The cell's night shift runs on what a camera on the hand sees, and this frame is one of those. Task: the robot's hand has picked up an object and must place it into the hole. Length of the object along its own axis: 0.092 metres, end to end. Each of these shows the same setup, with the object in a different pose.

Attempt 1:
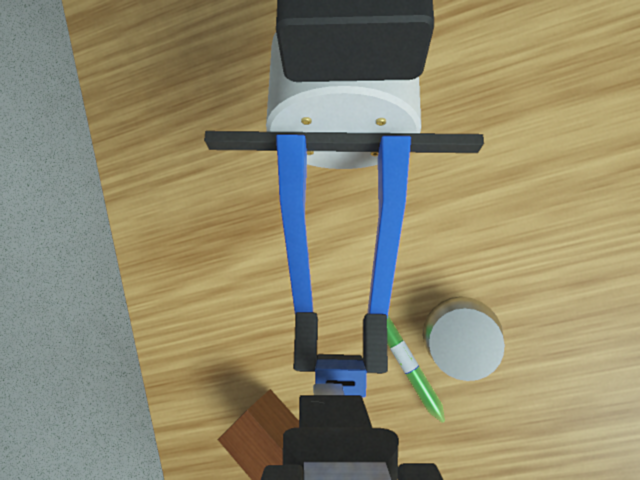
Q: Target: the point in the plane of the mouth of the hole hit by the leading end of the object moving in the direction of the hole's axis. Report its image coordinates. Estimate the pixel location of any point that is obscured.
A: x=327, y=383
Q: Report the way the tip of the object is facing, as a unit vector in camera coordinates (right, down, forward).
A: [-0.05, -0.08, 1.00]
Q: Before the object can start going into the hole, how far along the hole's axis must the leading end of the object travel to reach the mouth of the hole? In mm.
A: Unclear when looking along the axis: probably 0 to 11 mm. A side view would settle it.

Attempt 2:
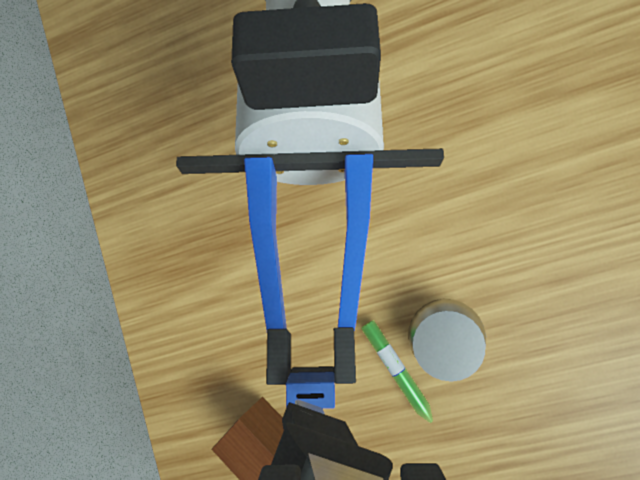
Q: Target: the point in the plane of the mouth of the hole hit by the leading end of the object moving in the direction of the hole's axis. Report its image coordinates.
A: x=310, y=396
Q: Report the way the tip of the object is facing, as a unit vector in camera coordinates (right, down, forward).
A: [-0.14, 0.02, 0.99]
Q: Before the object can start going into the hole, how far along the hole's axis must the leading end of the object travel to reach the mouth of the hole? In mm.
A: 12.4 mm

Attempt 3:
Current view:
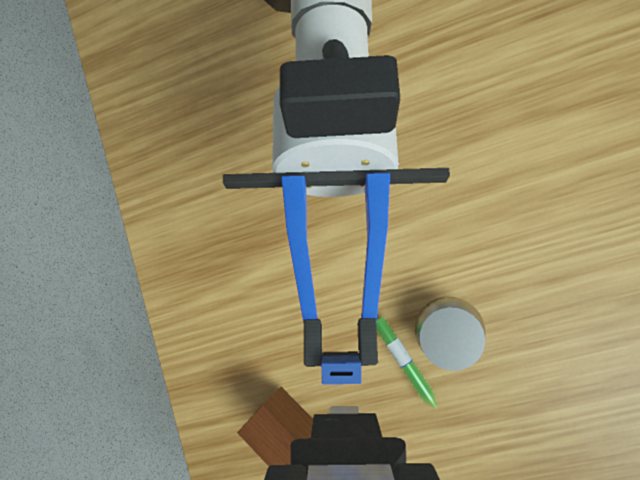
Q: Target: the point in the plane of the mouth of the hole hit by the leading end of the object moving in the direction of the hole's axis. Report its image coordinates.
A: x=341, y=373
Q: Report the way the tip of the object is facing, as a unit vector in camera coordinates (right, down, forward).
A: [0.03, 0.04, 1.00]
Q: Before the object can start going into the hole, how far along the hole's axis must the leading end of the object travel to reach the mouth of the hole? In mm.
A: Unclear when looking along the axis: probably 38 to 63 mm. A side view would settle it.

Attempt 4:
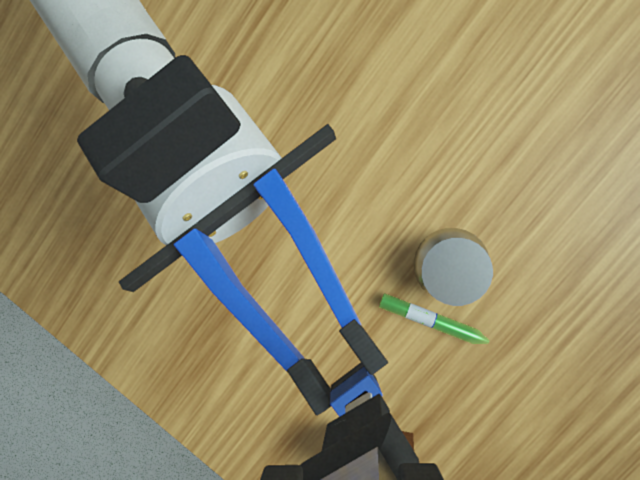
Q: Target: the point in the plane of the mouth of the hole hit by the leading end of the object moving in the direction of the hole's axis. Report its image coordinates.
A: x=356, y=389
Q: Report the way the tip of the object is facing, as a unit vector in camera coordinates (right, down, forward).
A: [0.10, 0.00, 1.00]
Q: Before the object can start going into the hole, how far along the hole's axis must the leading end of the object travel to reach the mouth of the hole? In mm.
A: 15.2 mm

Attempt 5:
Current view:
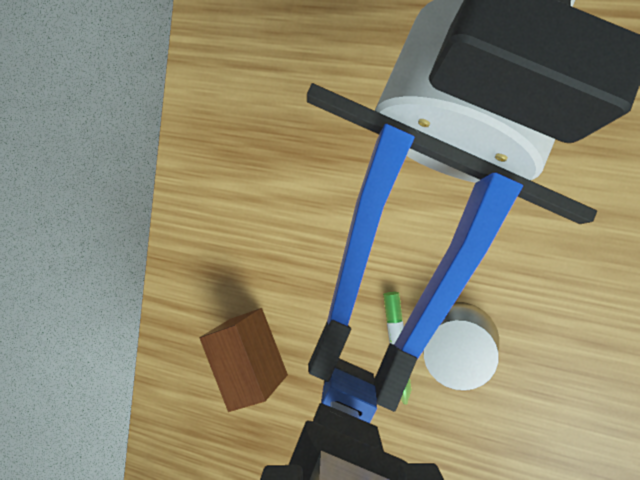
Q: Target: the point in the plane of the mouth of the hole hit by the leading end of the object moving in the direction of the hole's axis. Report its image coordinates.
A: x=344, y=406
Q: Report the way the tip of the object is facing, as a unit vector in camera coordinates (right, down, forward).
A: [0.03, 0.04, 1.00]
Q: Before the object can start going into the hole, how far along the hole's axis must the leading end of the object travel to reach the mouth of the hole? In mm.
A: 1.4 mm

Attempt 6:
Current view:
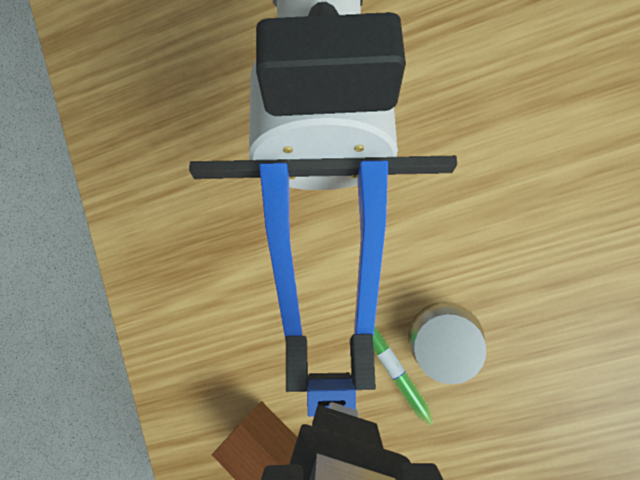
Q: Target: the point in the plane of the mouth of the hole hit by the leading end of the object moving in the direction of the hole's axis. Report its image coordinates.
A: x=341, y=399
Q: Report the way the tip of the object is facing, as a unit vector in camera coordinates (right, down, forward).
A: [0.03, 0.04, 1.00]
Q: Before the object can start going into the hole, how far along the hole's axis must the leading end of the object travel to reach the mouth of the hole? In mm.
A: 11.9 mm
